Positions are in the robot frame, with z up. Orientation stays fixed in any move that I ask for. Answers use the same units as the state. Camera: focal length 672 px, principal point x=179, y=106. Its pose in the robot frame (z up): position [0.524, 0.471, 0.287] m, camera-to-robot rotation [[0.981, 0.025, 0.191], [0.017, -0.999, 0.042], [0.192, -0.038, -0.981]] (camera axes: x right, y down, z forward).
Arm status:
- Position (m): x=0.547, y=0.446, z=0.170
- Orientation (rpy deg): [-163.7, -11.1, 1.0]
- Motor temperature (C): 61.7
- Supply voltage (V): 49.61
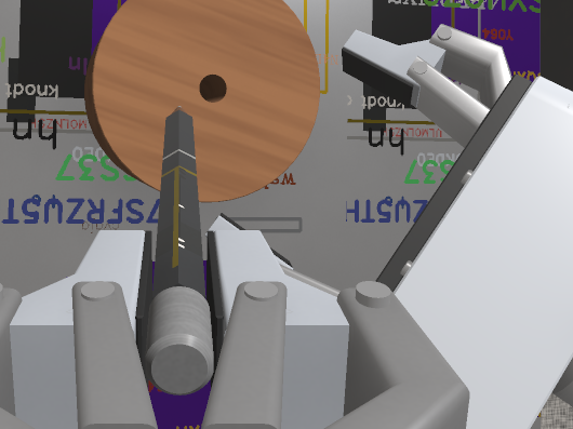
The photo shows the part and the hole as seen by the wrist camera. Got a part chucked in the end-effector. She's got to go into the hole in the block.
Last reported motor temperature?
61.7 C
